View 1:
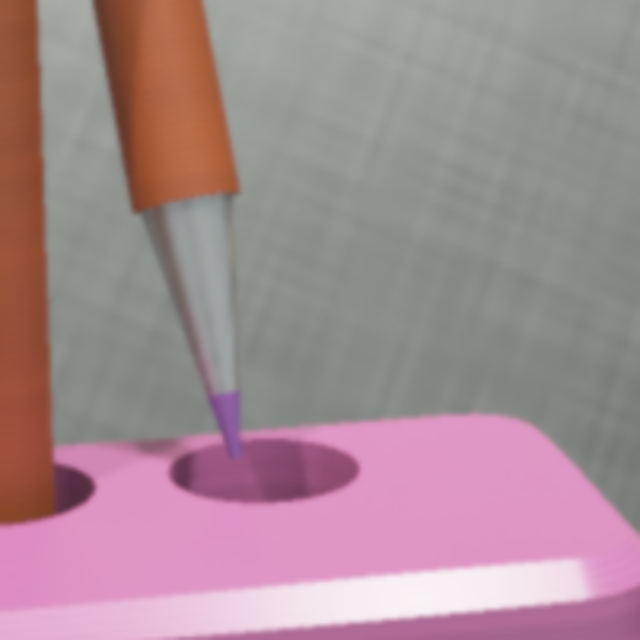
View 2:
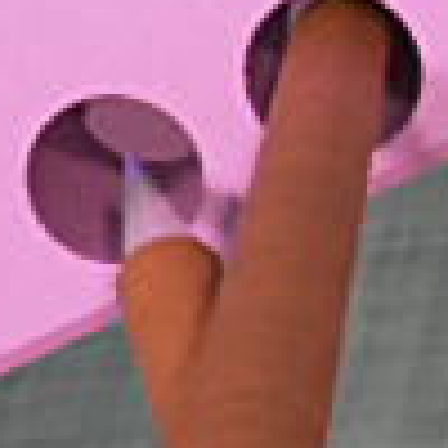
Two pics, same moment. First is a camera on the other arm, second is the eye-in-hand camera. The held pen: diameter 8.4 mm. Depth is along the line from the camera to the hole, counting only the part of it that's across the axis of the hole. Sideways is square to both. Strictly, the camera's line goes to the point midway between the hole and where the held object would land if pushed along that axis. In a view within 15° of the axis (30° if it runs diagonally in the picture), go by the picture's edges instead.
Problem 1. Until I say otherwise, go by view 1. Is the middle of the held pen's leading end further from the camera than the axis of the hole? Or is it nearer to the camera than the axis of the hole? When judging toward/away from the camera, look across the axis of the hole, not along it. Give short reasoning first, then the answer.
View 1: leading end at (235, 457), hole at (264, 469)
View 2: leading end at (130, 159), hole at (114, 180)
Let g be the gap along the axis, d the offset away from view 1's camera, and s the offset to the right in view 1
s ≈ -2.1 mm
In view 1 it looks 0.9 mm out along the axis: 0.94 g + 0.33 d = 0.9
In view 2 it looks 0.5 mm across the axis (right is positive): 0.64 d - 0.77 s = 0.5
Solving: g = 1.6 mm, d = -1.7 mm
So: Nearer

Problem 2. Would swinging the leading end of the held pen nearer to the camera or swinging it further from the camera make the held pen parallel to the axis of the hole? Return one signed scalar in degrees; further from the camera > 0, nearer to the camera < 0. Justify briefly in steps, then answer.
If it were straight, the held pen would be seen about 71° from end-on
It's seen about 89° from end-on
Its tail end leans 89 - 71 = 18° further from the camera, so its leading end points nearer to the camera
So: +18

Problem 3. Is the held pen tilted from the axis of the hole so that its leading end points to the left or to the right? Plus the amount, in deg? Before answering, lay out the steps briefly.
Leading end at (235, 457)
30 mm back along its center line: (159, 63)
If it were straight, that would be at (226, 58)
The difference has a component of 69.7 px to the left
At about 13.45 px/mm, that's 69.7 / 13.45 = 5.2 mm
Its tail end leans asin(5.2 / 30) = 10° that way, so its leading end points to the right
So: Right, 10°
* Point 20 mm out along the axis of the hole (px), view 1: (258, 208)
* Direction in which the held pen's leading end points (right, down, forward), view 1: [0.20, 0.97, -0.15]
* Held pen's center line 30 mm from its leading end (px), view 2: (194, 358)
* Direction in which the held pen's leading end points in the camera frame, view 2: [-0.29, -0.50, 0.81]
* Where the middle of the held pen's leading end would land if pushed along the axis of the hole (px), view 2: (132, 153)
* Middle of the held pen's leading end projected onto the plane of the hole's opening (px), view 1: (236, 478)
